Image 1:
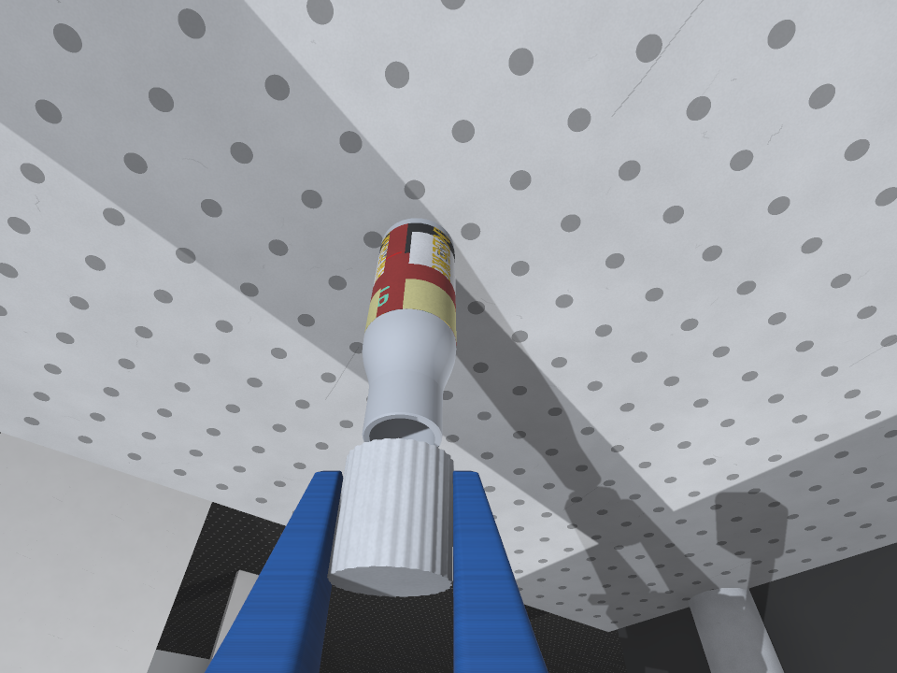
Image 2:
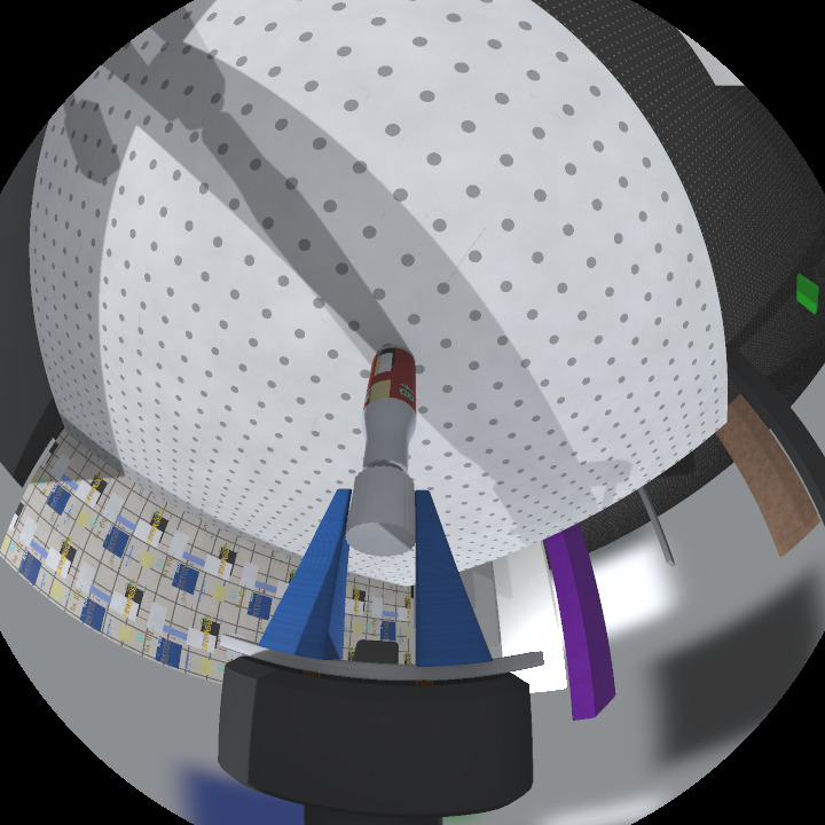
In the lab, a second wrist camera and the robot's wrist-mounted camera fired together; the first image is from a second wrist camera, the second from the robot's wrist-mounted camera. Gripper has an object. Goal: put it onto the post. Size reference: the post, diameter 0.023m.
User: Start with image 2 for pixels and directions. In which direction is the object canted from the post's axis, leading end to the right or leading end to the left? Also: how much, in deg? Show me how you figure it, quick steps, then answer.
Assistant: Leading end at (383, 486)
30 mm back along its center line: (380, 541)
If it were straight, that would be at (380, 545)
The difference has a component of 0.2 px to the right
At about 2.4 px/mm, that's 0.2 / 2.4 = 0.1 mm
Its rear end leans asin(0.1 / 30) = 0° that way
=> 0°
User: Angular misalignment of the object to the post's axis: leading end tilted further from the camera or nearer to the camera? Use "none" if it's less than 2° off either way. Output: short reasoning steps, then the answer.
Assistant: If it were straight, the object would be seen about 58° from end-on
It's seen about 50° from end-on
Its rear end leans 58 - 50 = 8° nearer to the camera, so its leading end points further from the camera
=> Further
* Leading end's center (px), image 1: (400, 463)
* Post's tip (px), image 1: (402, 438)
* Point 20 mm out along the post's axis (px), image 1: (396, 503)
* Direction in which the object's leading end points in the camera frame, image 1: [0.02, -0.77, 0.63]
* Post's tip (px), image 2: (384, 473)
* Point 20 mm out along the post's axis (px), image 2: (382, 508)
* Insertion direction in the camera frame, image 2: [0.00, -0.68, 0.73]
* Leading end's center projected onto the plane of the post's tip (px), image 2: (384, 473)
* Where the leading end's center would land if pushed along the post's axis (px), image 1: (402, 438)
